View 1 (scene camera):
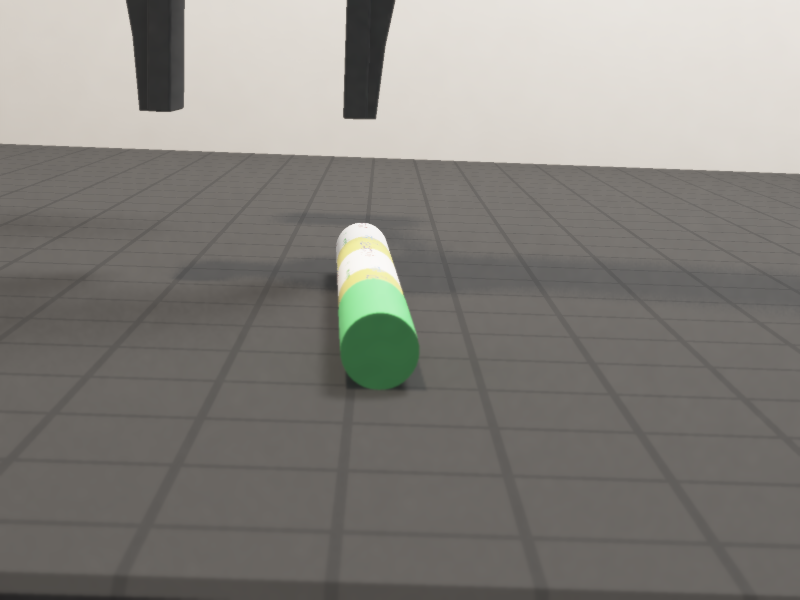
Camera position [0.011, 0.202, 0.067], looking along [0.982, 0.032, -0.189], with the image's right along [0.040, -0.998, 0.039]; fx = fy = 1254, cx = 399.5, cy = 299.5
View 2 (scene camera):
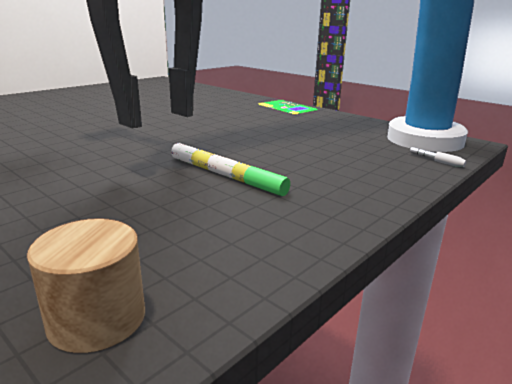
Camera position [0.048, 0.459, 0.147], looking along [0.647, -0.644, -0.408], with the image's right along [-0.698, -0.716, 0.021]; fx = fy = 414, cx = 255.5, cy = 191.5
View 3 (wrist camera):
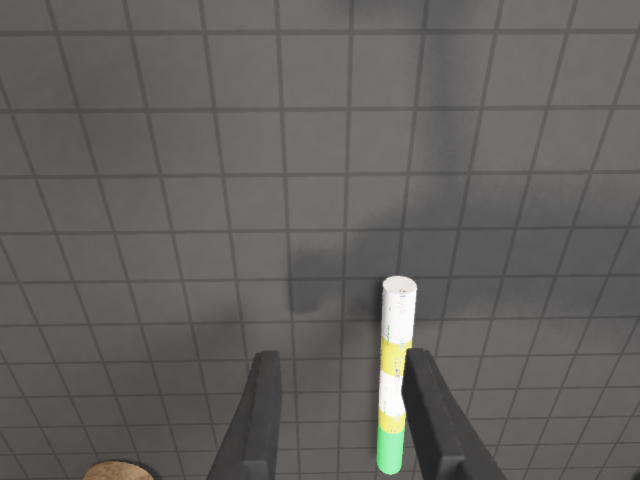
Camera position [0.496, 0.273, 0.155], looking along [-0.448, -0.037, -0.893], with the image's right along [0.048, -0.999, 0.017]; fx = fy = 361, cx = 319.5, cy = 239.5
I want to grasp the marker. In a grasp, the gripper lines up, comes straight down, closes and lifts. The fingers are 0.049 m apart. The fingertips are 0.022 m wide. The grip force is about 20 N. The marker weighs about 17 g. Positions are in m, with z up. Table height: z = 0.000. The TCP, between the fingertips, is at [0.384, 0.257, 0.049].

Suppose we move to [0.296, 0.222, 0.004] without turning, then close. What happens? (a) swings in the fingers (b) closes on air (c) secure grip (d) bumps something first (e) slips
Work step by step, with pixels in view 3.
Open fingertips: [343, 420] and [421, 418]
Their height above the table: 0.004 m
Way in: clear.
The fingers overlap it by 0.012 m from their tips.
Width at the pads: 0.015 m
Once gripped, the pads press on it head-on.
Weight: about 17 g
Center of mass: [393, 387], 0.032 m horizontally from the middle of where it's gripped
The pads can hold that.
Answer: c
